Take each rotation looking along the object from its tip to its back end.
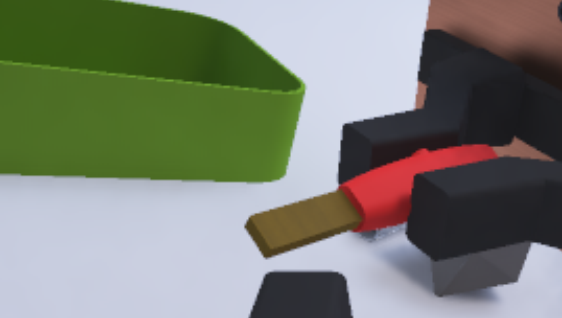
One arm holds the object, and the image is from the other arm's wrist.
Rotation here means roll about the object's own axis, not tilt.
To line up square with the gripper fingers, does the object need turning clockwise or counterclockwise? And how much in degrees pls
Counterclockwise, 27.7°

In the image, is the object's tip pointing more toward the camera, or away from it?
Toward

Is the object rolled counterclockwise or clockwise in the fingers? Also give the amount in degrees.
Clockwise, 27.7°
